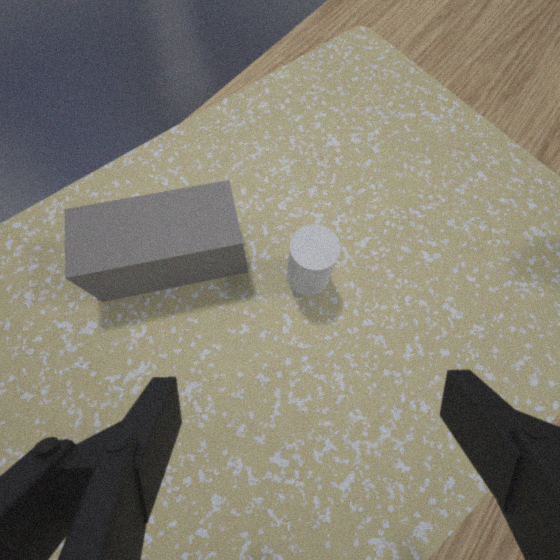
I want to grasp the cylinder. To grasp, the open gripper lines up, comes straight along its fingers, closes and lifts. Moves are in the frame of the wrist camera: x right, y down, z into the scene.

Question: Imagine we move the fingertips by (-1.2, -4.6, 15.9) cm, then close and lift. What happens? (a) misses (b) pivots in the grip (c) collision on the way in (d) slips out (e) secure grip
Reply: c

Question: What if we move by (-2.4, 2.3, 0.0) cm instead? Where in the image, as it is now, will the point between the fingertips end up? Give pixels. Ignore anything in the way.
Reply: (234, 471)

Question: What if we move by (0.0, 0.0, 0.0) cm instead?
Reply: (312, 397)
